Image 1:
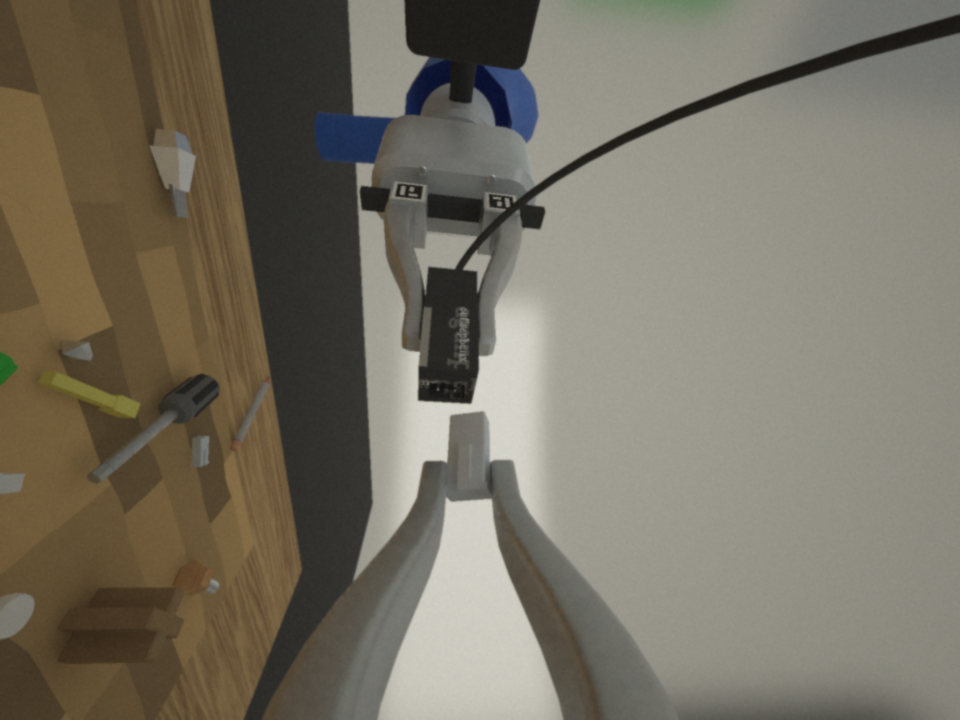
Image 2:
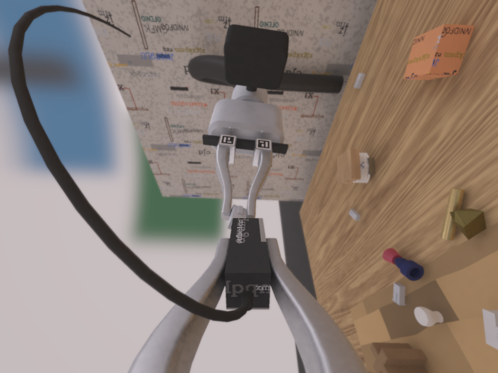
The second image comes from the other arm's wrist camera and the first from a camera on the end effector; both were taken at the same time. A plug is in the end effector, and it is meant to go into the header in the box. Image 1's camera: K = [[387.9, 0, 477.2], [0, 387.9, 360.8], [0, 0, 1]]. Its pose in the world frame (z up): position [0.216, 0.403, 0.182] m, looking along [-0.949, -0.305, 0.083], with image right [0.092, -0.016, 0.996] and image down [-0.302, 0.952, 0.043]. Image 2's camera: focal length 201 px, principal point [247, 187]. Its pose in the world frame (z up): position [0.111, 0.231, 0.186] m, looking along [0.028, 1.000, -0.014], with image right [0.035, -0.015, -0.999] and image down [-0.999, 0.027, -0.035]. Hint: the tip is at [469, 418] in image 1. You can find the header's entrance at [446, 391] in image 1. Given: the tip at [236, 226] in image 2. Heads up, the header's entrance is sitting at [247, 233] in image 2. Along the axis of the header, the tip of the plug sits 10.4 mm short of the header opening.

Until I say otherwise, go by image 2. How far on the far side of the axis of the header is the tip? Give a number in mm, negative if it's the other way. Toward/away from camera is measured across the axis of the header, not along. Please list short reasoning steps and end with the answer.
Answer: Image 2: tip at [236, 226], header at [247, 233]
Image 1: tip at [469, 418], header at [446, 391]
Let g be the gap along the axis, d the offset away from image 2's camera, and s the offset to the right in image 2
s ≈ -8.2 mm
In image 2 it looks 5.4 mm out along the axis: 0.53 g - 0.85 d - 0.05 s = 5.4
In image 1 it looks 8.9 mm out along the axis: 0.83 g + 0.55 d + 0.01 s = 8.9
Solving: g = 10.4 mm, d = 0.6 mm
Answer: 0.6

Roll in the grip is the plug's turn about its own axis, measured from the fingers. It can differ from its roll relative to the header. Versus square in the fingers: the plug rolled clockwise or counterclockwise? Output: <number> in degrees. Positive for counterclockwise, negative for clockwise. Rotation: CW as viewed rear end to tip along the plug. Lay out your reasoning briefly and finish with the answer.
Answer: Across its tip, its midline runs from [229, 223] to [244, 229]
Square in the fingers, that would run from [228, 225] to [244, 227]
So it's rolled about 15° counterclockwise
Answer: 15

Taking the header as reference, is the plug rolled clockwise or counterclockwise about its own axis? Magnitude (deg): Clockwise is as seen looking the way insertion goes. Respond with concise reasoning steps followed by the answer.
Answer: Across its tip, its midline runs from [229, 223] to [244, 229]
Matched to the header, that would run from [228, 226] to [244, 226]
So it's rolled about 21° counterclockwise
Answer: counterclockwise, 21°

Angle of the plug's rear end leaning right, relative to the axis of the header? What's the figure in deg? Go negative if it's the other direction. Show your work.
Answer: Tip at [236, 226]
20 mm back along its center line: [238, 214]
If it were straight, that would be at [237, 214]
The difference has a component of 0.6 px right
At about 1.2 px/mm, that's 0.6 / 1.2 = 0.5 mm
Its rear end leans asin(0.5 / 20) = 1° that way, so its tip points left
Answer: 1
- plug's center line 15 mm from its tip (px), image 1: [469, 460]
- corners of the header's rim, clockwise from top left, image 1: [428, 382], [466, 385], [463, 399], [428, 397]
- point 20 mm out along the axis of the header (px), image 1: [444, 443]
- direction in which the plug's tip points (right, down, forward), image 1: [0.01, -0.78, 0.62]
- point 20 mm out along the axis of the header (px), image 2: [247, 220]
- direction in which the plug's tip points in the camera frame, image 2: [-0.02, 0.32, -0.95]
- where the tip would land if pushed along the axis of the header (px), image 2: [235, 234]
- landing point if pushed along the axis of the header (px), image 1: [469, 392]
